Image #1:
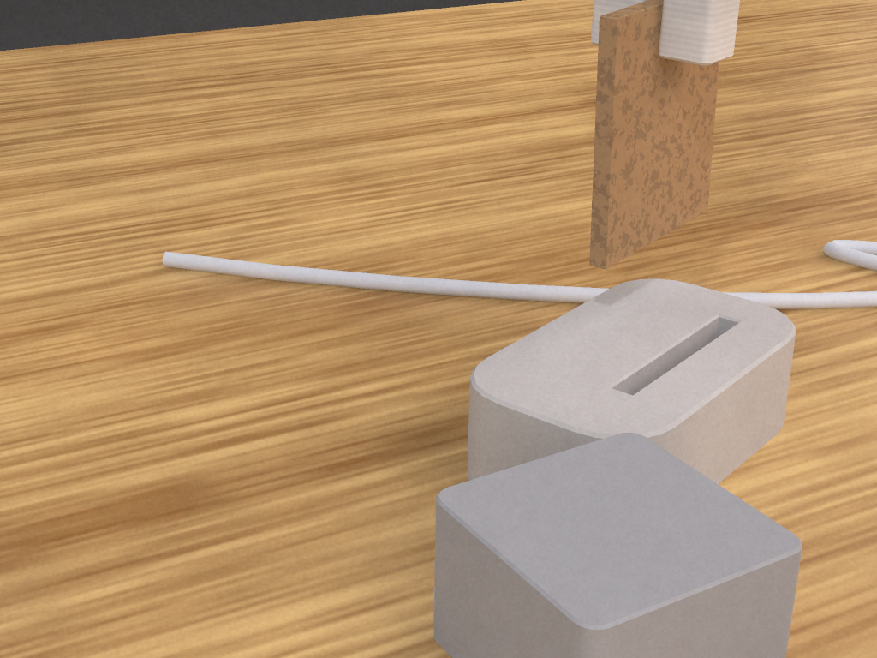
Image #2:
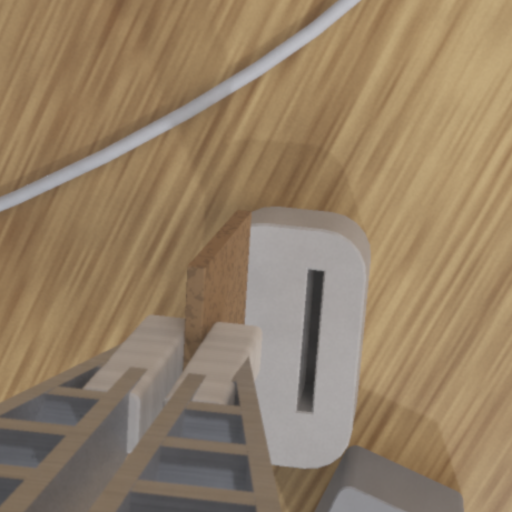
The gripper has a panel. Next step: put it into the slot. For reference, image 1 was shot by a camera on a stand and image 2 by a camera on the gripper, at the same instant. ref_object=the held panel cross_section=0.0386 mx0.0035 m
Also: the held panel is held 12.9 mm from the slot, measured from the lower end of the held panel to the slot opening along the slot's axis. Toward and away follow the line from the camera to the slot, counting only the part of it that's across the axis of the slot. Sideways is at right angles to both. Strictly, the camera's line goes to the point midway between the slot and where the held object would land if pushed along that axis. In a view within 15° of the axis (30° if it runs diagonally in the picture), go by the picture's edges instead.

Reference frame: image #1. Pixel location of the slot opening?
(678, 351)
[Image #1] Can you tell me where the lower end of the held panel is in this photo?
(651, 237)
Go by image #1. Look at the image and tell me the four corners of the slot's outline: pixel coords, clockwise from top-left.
(610, 386), (719, 314), (739, 320), (632, 393)
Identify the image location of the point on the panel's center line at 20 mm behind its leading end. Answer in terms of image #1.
(657, 136)
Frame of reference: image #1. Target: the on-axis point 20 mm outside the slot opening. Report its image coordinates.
(688, 248)
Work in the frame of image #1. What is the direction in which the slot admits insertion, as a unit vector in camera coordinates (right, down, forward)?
[-0.01, 0.91, 0.42]
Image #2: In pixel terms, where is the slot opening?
(309, 342)
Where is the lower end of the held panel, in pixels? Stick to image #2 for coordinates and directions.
(240, 286)
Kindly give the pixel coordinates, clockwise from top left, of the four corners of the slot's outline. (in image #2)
(307, 269), (323, 271), (311, 413), (296, 411)
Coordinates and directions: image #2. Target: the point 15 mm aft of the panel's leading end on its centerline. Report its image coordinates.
(226, 307)
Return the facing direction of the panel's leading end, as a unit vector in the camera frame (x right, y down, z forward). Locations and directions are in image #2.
[0.08, -0.24, 0.97]
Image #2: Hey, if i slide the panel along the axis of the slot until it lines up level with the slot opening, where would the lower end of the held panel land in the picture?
(249, 271)
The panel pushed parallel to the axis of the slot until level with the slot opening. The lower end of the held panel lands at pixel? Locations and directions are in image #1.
(646, 298)
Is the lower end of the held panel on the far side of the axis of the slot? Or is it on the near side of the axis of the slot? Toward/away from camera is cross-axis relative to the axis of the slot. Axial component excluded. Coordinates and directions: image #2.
Near side
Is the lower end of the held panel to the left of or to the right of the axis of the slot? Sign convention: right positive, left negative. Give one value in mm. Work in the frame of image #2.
-21.9
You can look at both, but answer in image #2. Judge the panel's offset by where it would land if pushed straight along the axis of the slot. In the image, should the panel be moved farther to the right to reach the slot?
Yes
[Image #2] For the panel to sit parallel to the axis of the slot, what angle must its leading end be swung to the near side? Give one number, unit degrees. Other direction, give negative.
-1
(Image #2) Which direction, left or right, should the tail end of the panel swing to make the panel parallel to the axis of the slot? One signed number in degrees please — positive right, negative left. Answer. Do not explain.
0
